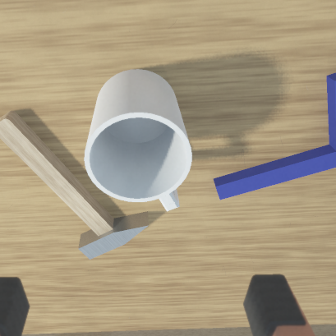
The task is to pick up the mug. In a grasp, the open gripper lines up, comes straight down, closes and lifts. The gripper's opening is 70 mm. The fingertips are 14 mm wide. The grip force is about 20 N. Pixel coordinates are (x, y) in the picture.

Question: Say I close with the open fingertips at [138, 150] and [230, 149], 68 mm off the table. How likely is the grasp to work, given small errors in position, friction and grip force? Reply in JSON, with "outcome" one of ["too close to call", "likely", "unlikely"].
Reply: {"outcome": "likely"}
